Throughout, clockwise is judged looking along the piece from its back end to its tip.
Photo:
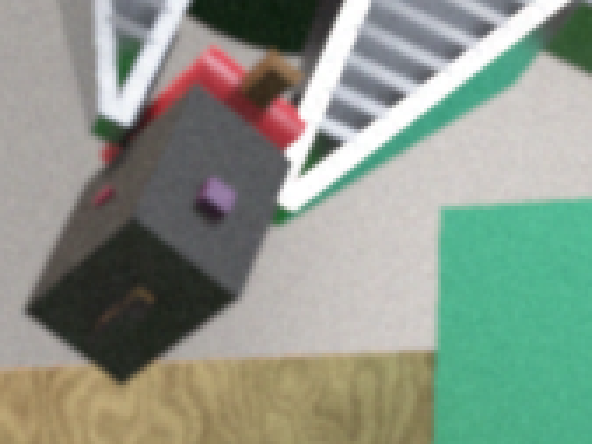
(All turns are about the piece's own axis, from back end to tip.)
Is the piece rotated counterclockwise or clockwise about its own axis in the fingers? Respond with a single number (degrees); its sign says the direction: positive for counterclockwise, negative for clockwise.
13
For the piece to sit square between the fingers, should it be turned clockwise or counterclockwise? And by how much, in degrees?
13° clockwise
